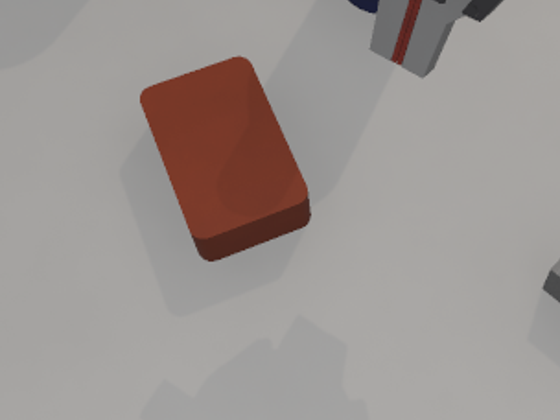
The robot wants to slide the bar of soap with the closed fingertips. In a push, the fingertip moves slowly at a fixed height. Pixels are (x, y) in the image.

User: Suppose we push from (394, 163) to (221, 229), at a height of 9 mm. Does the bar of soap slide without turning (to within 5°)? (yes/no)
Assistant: no
